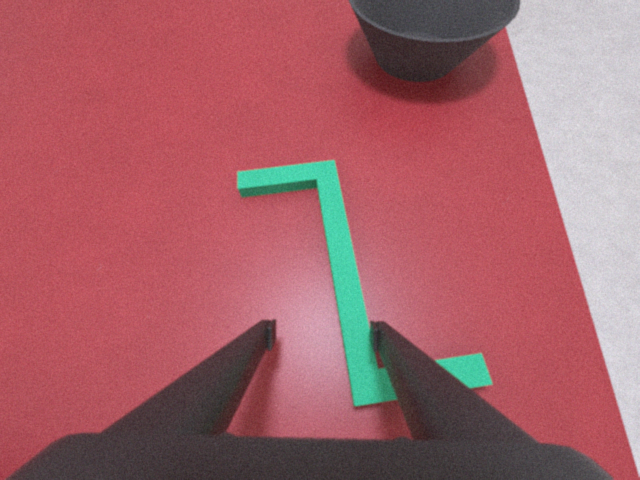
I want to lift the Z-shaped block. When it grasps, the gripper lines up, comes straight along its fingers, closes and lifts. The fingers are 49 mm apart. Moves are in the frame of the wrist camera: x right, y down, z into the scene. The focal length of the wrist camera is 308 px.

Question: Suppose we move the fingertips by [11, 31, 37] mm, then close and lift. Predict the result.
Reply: A finger hits the Z-shaped block on the way in.
